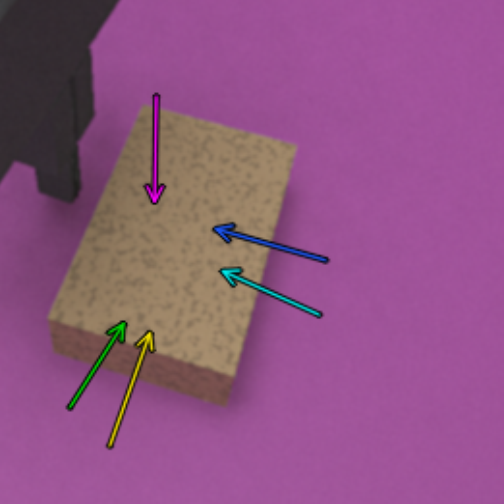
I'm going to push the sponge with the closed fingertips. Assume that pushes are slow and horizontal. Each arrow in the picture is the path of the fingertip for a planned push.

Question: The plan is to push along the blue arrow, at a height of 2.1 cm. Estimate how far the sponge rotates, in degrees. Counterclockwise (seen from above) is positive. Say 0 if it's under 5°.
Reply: 7

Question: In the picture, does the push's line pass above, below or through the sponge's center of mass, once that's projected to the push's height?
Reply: Above it

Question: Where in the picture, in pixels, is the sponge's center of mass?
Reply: (181, 243)

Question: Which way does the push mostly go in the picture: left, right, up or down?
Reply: left
